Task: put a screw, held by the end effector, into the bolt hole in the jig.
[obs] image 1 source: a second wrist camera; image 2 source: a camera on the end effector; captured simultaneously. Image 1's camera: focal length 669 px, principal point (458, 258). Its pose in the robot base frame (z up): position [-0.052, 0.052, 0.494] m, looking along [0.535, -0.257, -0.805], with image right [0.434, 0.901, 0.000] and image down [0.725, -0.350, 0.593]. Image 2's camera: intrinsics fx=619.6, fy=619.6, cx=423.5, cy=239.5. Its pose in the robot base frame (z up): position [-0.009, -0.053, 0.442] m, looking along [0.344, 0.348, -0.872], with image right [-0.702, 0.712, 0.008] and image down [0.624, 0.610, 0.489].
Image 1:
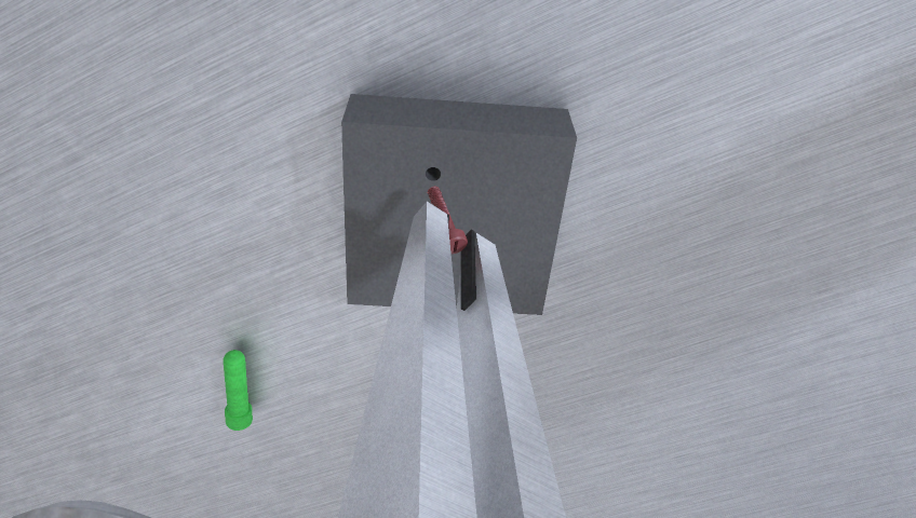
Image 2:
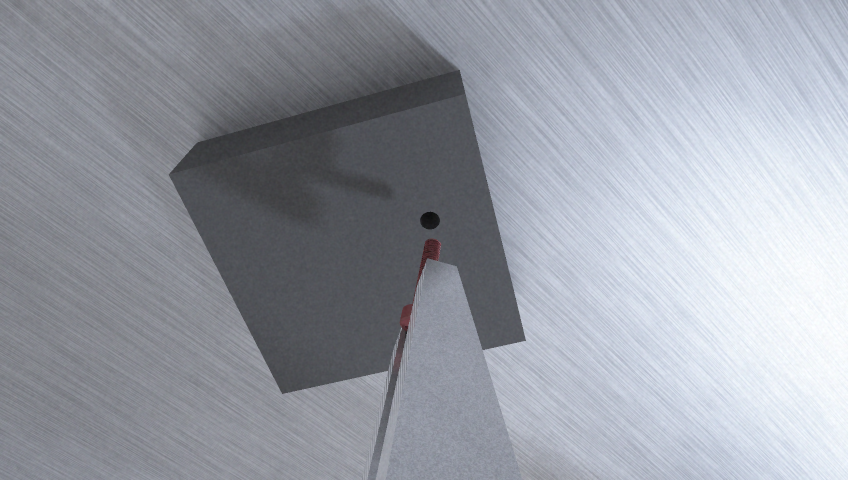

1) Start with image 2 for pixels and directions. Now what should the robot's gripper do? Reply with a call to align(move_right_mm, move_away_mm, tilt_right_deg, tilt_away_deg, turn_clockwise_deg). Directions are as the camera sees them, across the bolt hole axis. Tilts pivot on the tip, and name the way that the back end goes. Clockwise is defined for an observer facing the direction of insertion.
align(-0.6, -0.2, 11, -23, 0)
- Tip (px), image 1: (433, 190)
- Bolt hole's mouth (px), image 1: (433, 174)
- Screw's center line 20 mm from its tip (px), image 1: (452, 239)
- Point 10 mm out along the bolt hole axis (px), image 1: (432, 189)
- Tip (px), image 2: (433, 243)
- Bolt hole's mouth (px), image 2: (429, 220)
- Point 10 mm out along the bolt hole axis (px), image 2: (430, 240)
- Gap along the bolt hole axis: 11.2 mm
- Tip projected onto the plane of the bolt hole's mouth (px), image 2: (432, 221)
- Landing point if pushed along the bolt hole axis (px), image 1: (434, 172)
